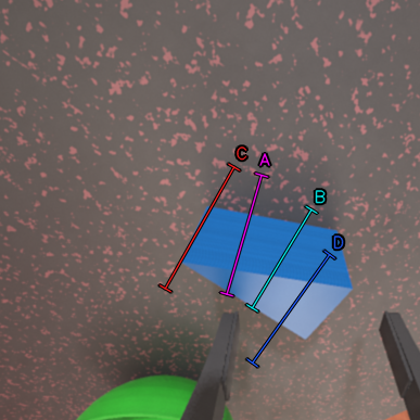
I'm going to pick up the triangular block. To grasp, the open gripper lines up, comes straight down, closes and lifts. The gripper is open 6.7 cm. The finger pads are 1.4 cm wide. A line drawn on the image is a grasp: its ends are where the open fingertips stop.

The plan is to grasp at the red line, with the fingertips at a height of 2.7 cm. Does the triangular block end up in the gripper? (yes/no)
yes
